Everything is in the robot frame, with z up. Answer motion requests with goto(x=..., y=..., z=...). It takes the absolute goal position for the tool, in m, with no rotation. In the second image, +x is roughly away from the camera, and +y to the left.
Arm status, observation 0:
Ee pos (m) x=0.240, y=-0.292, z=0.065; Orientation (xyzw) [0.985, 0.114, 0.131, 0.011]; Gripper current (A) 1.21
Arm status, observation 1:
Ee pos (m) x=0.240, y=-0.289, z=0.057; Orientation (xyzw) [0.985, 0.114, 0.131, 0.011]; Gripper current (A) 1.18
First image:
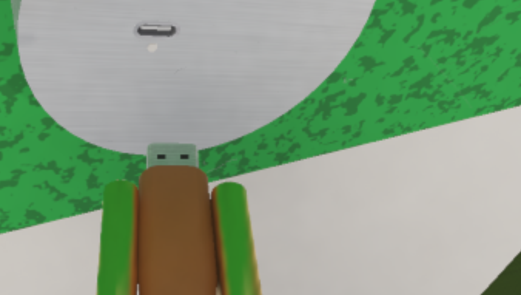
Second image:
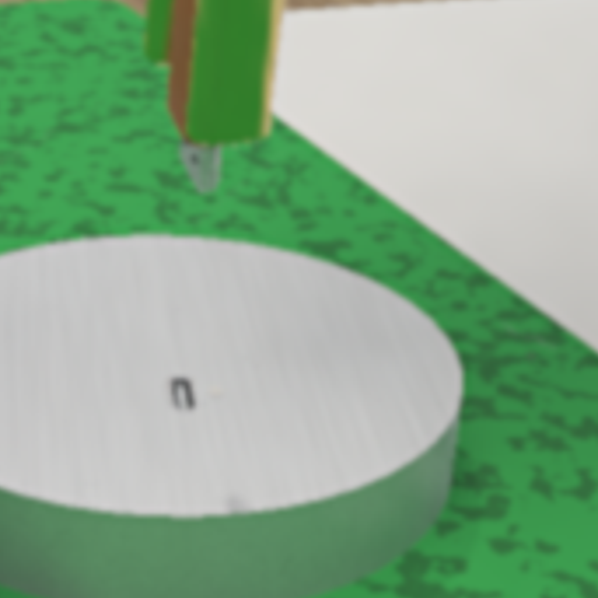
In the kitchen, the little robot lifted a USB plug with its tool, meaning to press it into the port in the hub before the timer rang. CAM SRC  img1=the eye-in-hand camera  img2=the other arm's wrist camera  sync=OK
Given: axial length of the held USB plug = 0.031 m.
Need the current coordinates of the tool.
x=0.240, y=-0.289, z=0.057
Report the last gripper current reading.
1.18 A
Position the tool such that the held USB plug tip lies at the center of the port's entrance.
goto(x=0.247, y=-0.289, z=0.024)
